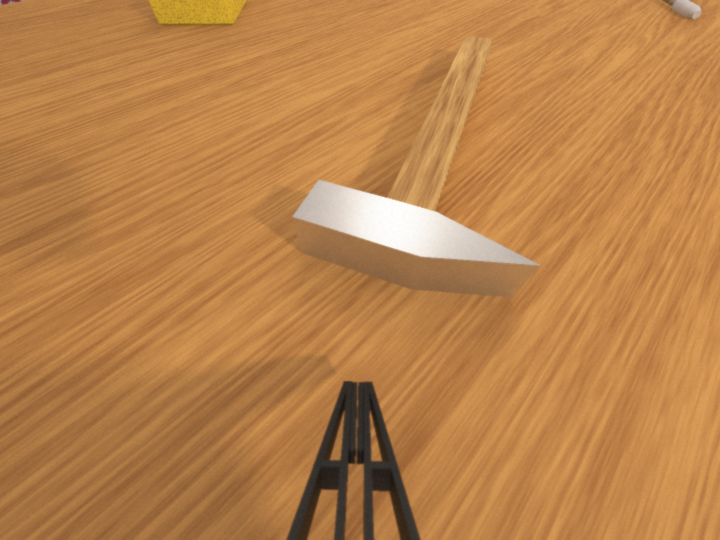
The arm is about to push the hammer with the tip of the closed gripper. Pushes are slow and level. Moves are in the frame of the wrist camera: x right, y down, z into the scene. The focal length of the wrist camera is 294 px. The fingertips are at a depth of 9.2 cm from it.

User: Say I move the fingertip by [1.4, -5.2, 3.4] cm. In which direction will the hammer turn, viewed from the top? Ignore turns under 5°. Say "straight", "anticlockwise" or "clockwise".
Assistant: straight
